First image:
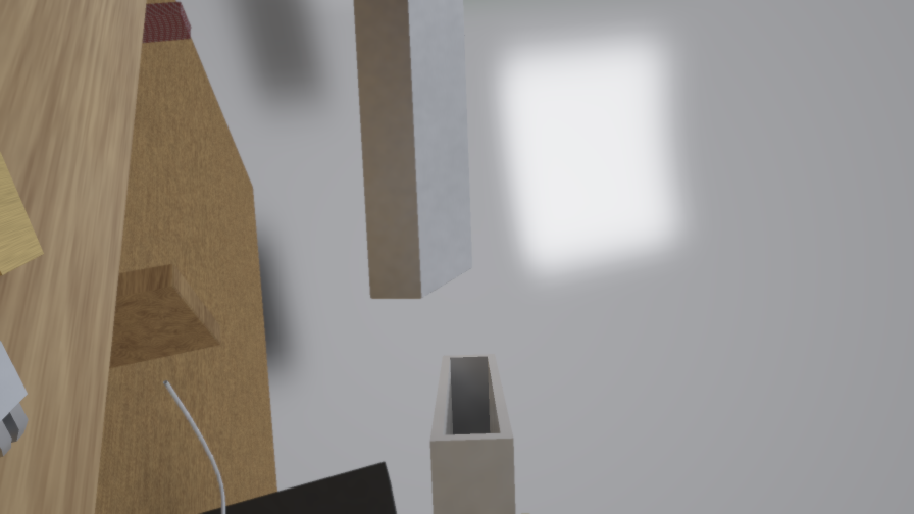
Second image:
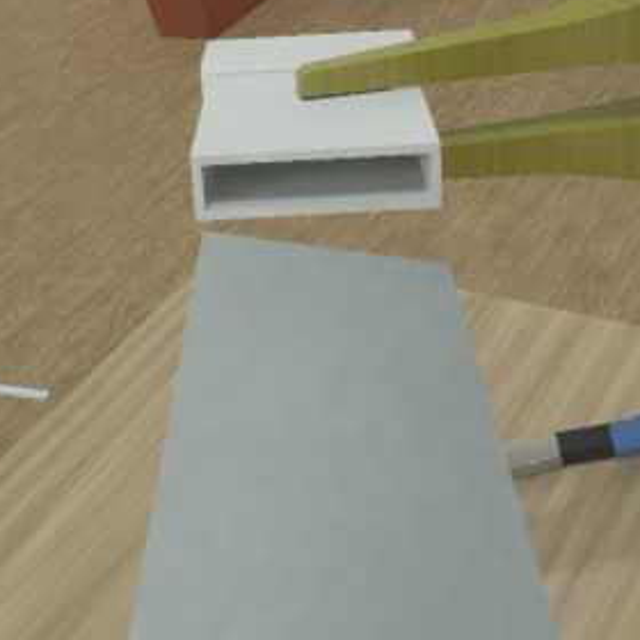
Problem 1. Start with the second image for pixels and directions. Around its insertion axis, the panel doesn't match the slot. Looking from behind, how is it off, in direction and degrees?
Clockwise by 12°

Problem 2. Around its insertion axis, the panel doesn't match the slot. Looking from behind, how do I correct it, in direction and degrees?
Counter-clockwise by 12°

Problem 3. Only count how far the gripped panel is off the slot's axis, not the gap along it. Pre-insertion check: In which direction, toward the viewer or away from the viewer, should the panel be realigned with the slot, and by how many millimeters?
Toward the viewer, 5.0 mm

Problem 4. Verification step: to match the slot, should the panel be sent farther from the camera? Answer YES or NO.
NO
